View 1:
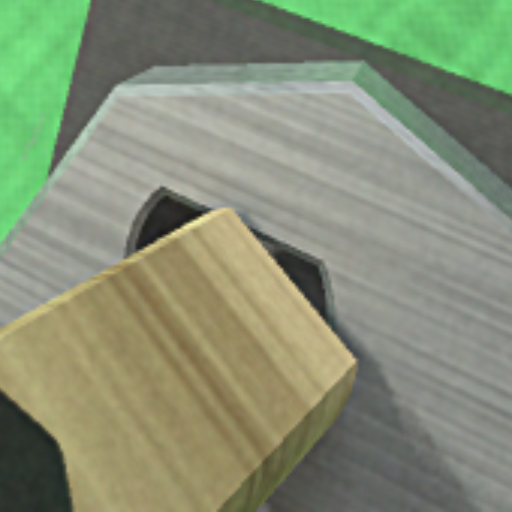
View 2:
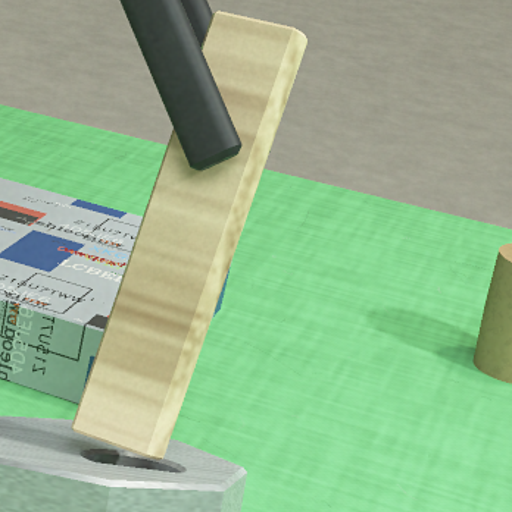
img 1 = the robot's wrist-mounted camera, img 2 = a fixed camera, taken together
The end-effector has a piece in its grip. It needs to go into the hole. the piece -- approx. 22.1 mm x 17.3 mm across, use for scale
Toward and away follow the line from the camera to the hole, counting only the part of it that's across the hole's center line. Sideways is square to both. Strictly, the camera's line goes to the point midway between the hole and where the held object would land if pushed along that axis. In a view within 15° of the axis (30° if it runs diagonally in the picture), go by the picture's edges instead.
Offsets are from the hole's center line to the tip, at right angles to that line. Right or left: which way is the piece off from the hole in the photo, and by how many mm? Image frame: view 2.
Left, 4.3 mm

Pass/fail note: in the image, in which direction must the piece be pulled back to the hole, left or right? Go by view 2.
Right

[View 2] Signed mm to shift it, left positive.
-4.3 mm

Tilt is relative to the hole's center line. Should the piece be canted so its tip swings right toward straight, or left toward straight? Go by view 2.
Right

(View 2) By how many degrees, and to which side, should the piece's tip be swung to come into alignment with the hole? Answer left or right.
10 degrees, right

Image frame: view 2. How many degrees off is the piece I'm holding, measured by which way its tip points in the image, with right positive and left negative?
-10°

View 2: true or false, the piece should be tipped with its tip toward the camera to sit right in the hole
false

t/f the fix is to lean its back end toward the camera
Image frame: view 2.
true

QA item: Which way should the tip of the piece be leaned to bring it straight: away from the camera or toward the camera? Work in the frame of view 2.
The tip should be leaned 7° away from the camera.
